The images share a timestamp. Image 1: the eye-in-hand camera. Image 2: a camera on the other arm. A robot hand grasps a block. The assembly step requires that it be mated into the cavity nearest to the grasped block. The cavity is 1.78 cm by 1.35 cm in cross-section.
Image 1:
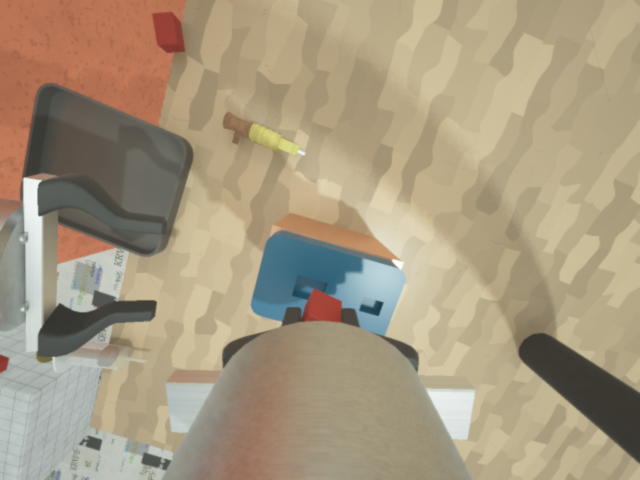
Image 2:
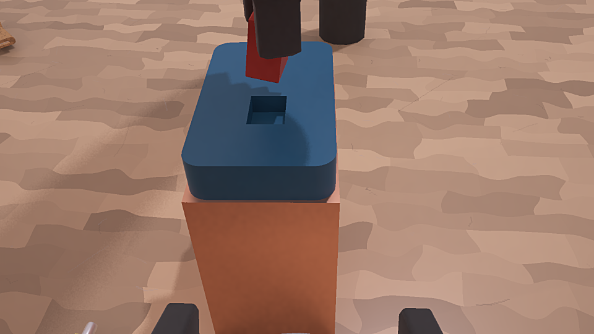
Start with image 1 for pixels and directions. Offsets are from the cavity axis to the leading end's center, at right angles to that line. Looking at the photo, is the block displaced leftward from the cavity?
No

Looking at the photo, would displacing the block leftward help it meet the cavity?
Yes

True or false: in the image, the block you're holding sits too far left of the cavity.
False

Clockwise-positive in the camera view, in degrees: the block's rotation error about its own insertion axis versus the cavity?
9°

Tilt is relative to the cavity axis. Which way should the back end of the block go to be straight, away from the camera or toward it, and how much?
Toward the camera, 8 degrees.

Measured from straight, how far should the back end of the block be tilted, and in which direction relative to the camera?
8°, toward the camera

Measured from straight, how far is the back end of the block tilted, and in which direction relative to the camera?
8°, away from the camera

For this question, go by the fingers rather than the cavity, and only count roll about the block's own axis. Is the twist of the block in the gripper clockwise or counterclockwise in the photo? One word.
clockwise

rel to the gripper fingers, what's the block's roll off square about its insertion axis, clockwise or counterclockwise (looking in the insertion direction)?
clockwise

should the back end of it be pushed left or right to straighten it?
right

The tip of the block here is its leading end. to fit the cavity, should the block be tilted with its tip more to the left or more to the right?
left

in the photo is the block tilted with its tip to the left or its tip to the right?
right

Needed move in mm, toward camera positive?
2 mm

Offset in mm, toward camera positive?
-2 mm
